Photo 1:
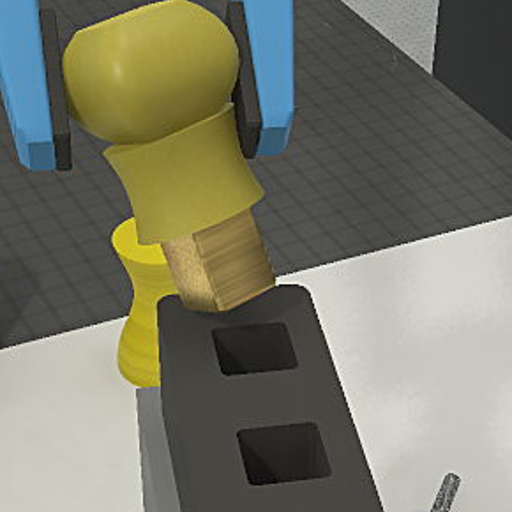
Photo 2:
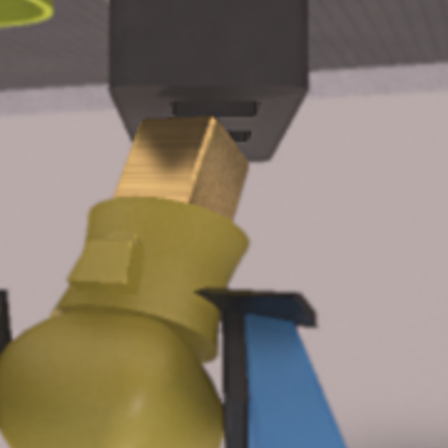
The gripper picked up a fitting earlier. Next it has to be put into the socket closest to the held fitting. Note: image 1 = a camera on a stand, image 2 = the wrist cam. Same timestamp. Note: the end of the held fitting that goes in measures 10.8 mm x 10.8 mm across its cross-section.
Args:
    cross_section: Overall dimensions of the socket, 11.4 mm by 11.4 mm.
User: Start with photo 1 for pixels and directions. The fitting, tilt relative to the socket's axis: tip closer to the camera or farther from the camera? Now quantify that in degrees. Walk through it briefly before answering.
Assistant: If it were straight, the fitting would be seen about 54° from end-on
It's seen about 75° from end-on
Its tail end leans 75 - 54 = 21° farther from the camera, so its tip points closer to the camera
Final answer: closer, 21°

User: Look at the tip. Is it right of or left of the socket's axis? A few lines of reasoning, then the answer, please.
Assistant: Tip at (231, 296), socket at (254, 348)
Gap along the axis ≈ 5.2 mm
Pushed straight in, it lands at (231, 324)
Its miss has a component of 23.0 px left
Scale that way ≈ 6.74 px/mm
Offset = 23.0 / 6.74 = 3.4 mm
Final answer: left

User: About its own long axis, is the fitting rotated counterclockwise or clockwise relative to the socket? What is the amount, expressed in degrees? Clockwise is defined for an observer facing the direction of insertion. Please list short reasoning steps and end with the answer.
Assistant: Across its tip, its midline runs from (204, 311) to (257, 282)
Matched to the socket, that would run from (198, 308) to (264, 285)
So it's rolled about 30° counterclockwise
Final answer: counterclockwise, 30°

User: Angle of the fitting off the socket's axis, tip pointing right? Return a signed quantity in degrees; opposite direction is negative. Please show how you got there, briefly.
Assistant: Tip at (231, 296)
30 mm back along its center line: (159, 101)
If it were straight, that would be at (230, 116)
The difference has a component of 72.9 px left
At about 7.35 px/mm, that's 72.9 / 7.35 = 9.9 mm
Its tail end leans asin(9.9 / 30) = 19° that way, so its tip points right
Final answer: 19

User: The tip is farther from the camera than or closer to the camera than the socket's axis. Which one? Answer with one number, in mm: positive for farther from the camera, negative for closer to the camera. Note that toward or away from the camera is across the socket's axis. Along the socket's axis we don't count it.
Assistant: 5.7

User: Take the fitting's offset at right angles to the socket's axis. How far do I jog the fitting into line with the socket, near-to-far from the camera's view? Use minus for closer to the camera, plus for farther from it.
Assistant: -5.7 mm

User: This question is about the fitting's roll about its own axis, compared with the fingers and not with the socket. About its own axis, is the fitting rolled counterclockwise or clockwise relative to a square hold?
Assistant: counterclockwise
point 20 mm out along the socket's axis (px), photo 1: (255, 235)
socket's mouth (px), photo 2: (215, 109)
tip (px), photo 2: (196, 141)
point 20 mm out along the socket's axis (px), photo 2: (215, 264)
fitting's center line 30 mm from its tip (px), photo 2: (121, 368)
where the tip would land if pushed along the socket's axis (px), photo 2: (196, 100)

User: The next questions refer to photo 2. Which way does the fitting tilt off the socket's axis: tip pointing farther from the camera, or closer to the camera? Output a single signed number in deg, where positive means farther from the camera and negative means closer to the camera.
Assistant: 23
